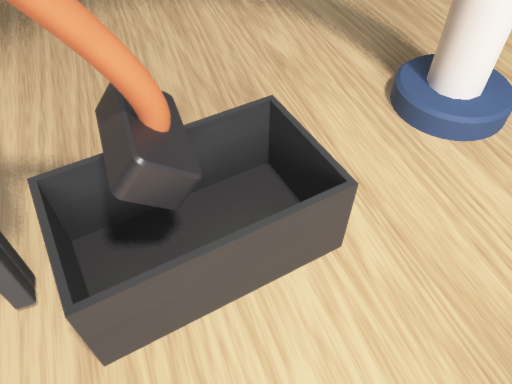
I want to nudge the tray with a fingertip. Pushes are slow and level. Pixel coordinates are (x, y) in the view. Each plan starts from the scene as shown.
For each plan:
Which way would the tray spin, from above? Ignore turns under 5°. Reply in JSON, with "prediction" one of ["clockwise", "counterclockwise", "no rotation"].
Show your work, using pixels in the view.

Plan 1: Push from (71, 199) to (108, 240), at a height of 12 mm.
Center of mass: (198, 222)
Looking along the push, its line passes 41 mm right of the center of mass.
Pushing on the right turns it counterclockwise.
Answer: {"prediction": "counterclockwise"}

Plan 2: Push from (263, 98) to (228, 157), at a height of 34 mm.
Center of mass: (198, 222)
Looking along the push, its line passes 1 mm left of the center of mass.
The fingertip meets that side 50° from head-on, so it slides along it, and the force ends up left of the center of mass.
That turns it clockwise.
Answer: {"prediction": "clockwise"}

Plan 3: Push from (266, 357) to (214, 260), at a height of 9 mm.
Center of mass: (198, 222)
The line of the push goes through the center of mass.
That leaves almost no lever to turn it.
Answer: {"prediction": "no rotation"}

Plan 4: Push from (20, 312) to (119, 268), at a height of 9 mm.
Center of mass: (198, 222)
Looking along the push, its line passes 2 mm left of the center of mass.
That leaves almost no lever to turn it.
Answer: {"prediction": "no rotation"}

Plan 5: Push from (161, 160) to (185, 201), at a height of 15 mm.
Center of mass: (198, 222)
Looking along the push, its line passes 1 mm left of the center of mass.
That leaves almost no lever to turn it.
Answer: {"prediction": "no rotation"}
